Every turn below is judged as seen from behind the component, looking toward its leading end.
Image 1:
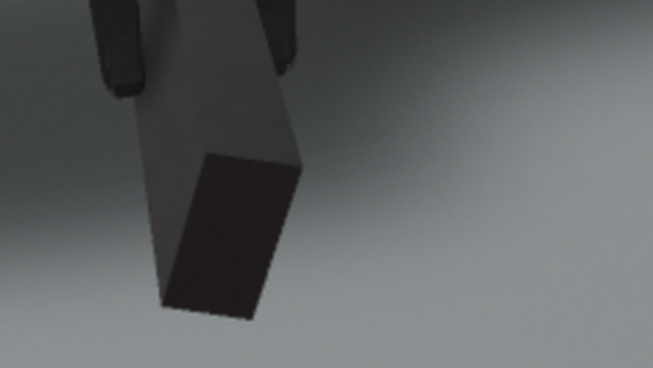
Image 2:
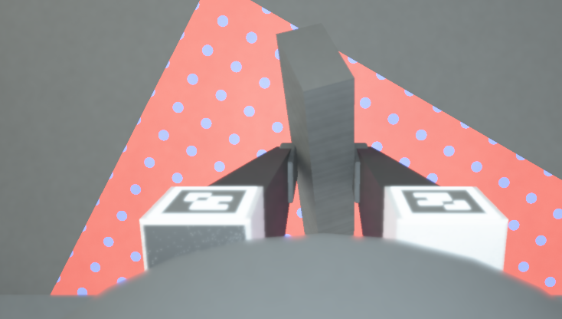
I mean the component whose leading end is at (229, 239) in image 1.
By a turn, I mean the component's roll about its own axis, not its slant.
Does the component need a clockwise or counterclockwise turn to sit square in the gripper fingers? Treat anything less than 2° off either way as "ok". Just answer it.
clockwise
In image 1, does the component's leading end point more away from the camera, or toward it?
toward
